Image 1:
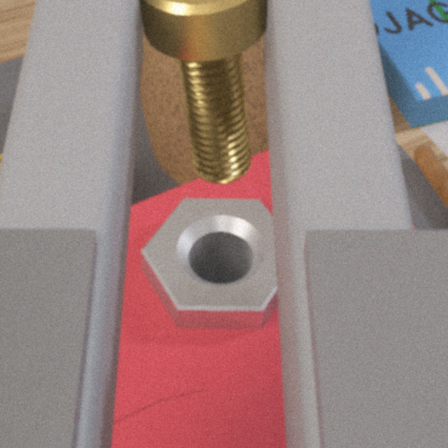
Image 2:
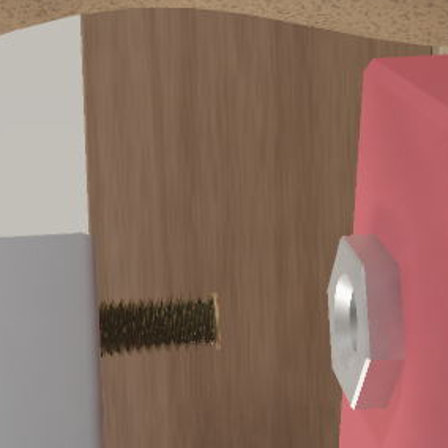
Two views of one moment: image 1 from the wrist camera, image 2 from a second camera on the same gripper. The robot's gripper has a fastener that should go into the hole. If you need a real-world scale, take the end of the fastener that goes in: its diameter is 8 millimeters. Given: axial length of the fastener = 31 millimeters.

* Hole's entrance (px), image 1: x=221, y=249
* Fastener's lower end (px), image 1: x=222, y=164
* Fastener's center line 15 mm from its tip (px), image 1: x=212, y=78
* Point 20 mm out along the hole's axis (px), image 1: x=223, y=150
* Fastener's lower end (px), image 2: x=219, y=320
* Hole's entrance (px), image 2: x=345, y=321
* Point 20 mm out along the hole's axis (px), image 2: x=191, y=327
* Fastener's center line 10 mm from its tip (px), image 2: x=143, y=325
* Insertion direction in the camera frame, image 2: [1.00, -0.04, -0.07]
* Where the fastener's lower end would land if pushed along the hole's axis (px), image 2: x=344, y=315
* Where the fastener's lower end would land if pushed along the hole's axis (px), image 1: x=220, y=243
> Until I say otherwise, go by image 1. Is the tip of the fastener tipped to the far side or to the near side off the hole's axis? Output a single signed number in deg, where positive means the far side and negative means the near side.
-1.7
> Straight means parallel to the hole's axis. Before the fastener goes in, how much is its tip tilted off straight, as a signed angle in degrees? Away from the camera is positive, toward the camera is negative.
-1.7°
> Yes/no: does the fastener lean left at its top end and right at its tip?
yes
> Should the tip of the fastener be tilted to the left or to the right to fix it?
The tip should be tilted to the left.
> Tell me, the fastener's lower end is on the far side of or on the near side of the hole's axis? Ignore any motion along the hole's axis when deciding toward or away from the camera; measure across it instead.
Far side
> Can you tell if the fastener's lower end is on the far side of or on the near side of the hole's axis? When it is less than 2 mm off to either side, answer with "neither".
neither
